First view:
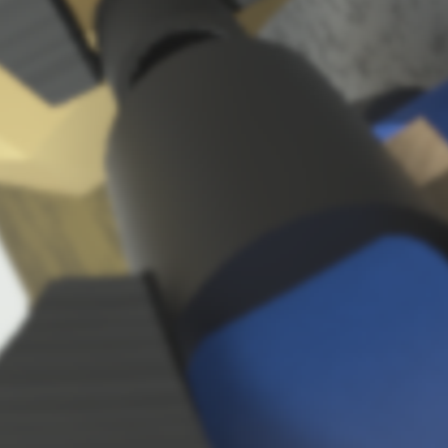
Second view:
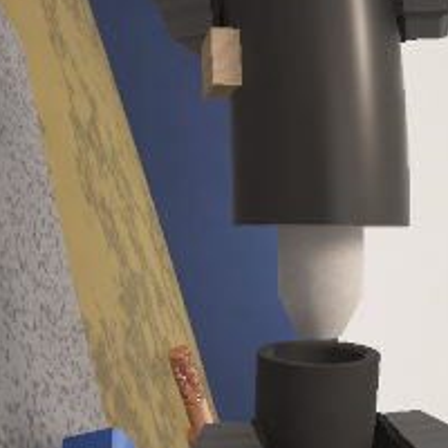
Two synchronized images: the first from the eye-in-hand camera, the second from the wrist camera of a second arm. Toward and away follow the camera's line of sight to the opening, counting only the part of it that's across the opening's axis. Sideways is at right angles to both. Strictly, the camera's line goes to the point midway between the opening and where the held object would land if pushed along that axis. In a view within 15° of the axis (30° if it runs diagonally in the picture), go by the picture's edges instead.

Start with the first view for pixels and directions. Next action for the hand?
It's lined up and straight, so guide it straight in.
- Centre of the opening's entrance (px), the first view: (191, 86)
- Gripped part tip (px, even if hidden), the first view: (195, 94)
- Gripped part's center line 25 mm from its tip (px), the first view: (248, 192)
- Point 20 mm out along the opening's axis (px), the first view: (230, 158)
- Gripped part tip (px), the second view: (319, 334)
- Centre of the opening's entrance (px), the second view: (318, 351)
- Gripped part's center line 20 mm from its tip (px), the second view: (321, 200)
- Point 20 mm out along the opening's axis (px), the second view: (321, 218)
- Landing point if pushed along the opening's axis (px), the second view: (318, 351)
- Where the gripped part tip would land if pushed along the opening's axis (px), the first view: (191, 86)
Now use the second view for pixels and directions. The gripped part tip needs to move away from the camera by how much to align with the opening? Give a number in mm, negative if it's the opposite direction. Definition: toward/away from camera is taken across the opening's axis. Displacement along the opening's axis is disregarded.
0.0
